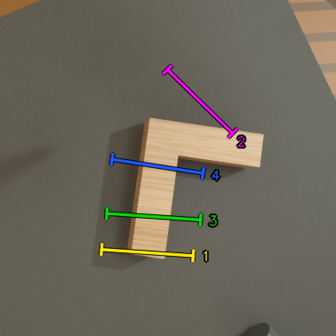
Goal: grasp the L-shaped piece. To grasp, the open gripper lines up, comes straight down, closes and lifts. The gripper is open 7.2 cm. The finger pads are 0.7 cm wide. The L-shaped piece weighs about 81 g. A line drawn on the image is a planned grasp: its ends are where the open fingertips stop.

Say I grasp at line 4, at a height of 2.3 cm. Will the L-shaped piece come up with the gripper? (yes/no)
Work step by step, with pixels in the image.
Open fingertips: [112, 159] and [203, 173]
Way in: clear.
The fingers overlap it by 0.9 cm from their tips.
Width at the pads: 2.4 cm
Once gripped, the pads press on it head-on.
Weight: about 81 g
Center of mass: [177, 171], 1.6 cm horizontally from the middle of where it's gripped
The pads can hold that.
Answer: yes
